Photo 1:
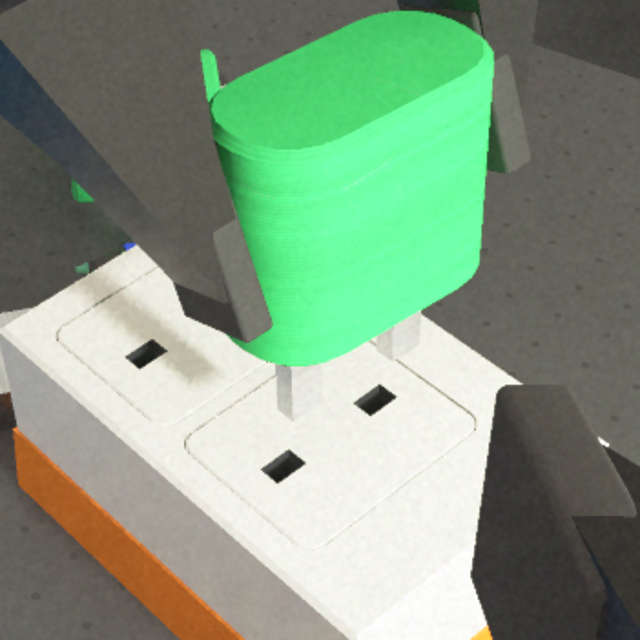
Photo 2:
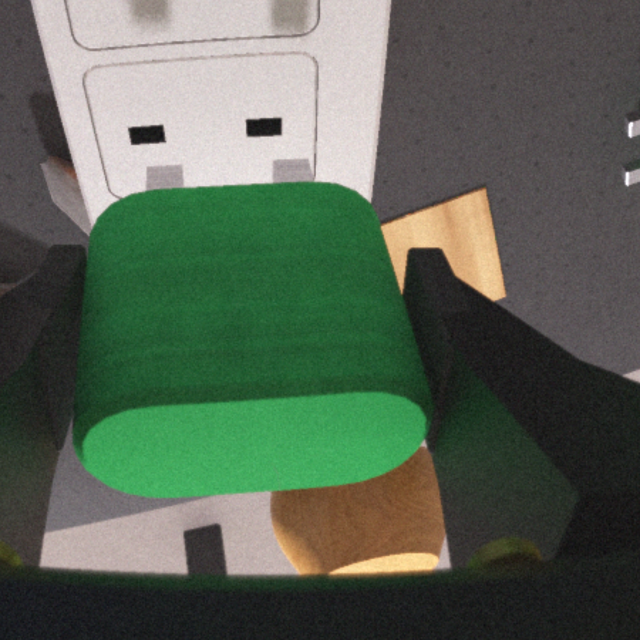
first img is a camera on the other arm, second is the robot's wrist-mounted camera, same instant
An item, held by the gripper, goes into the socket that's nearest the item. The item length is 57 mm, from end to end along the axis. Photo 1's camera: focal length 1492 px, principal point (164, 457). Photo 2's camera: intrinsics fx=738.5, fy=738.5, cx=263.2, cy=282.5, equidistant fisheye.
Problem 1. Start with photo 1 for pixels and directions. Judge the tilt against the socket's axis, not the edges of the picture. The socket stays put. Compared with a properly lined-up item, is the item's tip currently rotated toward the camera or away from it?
The tip is rotated 6° toward the camera.

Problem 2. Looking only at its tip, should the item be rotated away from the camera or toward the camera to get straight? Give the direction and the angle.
Away from the camera, 6°

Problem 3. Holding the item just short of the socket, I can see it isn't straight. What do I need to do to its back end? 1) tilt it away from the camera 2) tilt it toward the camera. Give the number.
2

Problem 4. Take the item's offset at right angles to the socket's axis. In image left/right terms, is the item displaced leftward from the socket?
No

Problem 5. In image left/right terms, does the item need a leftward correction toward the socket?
Yes

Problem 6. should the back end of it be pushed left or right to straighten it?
right

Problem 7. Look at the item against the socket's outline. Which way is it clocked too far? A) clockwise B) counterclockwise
A

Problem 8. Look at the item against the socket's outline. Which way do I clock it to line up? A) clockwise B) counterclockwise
B

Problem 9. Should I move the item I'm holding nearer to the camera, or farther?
I should move it nearer.

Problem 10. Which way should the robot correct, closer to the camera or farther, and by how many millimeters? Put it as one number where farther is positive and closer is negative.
-3 mm
